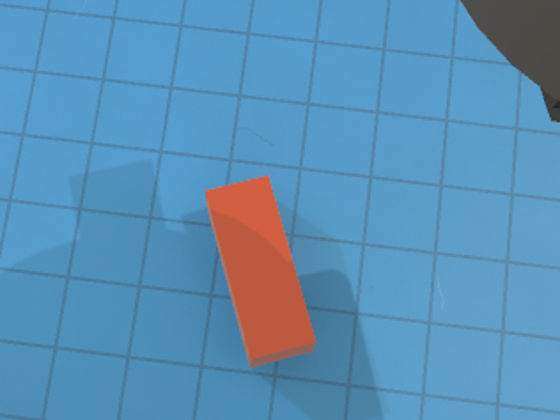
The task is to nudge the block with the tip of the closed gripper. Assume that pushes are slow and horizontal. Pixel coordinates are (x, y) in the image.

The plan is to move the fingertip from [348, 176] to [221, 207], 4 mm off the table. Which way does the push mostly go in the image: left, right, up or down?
left

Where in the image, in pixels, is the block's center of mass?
[259, 271]

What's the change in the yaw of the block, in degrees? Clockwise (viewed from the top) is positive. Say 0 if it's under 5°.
-32
